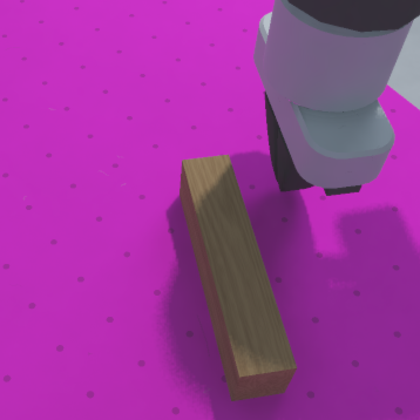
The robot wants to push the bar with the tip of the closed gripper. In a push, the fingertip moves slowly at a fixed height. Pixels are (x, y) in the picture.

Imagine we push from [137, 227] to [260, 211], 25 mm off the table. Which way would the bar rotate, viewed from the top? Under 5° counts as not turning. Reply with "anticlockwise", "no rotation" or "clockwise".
clockwise
